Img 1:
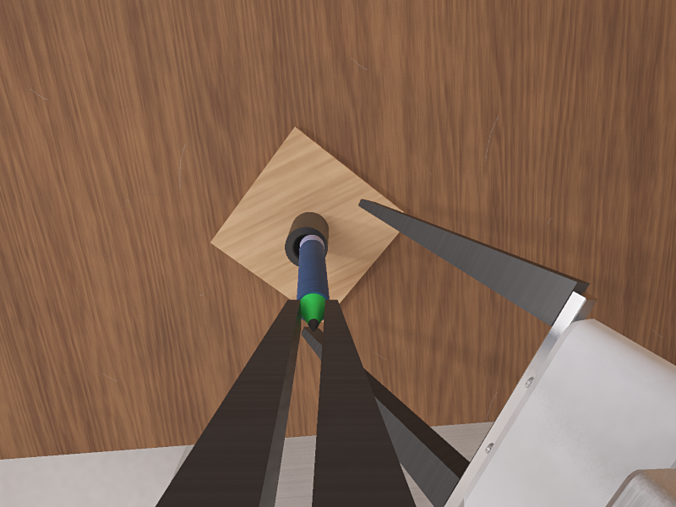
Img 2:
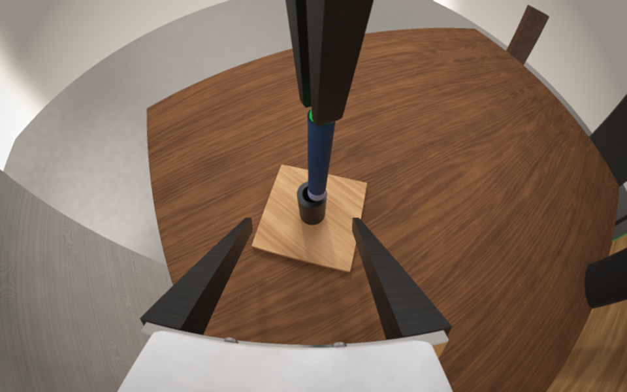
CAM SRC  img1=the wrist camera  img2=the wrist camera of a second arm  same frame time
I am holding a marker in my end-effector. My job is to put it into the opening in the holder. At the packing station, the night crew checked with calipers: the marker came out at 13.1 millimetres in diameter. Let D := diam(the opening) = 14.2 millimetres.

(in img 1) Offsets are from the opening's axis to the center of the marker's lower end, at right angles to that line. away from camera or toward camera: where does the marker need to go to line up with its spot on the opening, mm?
away from camera, 3.1 mm
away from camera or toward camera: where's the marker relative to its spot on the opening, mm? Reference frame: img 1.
toward camera, 3.1 mm
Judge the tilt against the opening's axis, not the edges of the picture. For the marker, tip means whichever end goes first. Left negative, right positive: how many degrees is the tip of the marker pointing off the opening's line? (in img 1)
-3°
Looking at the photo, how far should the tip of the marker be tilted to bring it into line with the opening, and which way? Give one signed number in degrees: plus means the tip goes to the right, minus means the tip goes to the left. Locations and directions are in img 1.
3°
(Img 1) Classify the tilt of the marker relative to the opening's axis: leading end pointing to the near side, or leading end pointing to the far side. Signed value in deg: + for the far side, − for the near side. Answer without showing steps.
+1
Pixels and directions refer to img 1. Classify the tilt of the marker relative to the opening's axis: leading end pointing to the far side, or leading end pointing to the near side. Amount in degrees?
far side, 1 degree
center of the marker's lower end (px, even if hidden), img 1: [312, 245]
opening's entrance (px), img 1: [306, 247]
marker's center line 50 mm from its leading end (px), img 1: [312, 276]
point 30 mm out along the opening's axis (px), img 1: [302, 264]
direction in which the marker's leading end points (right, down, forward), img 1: [-0.06, -0.29, 0.96]
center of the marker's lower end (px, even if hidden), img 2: [316, 193]
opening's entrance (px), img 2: [311, 193]
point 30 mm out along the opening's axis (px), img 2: [311, 173]
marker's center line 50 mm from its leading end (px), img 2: [319, 157]
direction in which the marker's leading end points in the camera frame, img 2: [-0.02, 0.41, 0.91]
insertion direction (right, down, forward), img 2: [0.01, 0.45, 0.89]
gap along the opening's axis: 4.9 mm
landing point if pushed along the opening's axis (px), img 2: [316, 196]
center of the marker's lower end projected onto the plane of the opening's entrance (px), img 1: [312, 243]
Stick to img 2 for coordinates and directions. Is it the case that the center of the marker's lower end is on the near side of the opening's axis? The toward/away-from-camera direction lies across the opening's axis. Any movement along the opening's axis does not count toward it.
yes
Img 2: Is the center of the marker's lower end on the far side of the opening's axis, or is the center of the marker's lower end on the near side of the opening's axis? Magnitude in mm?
near side, 2.2 mm
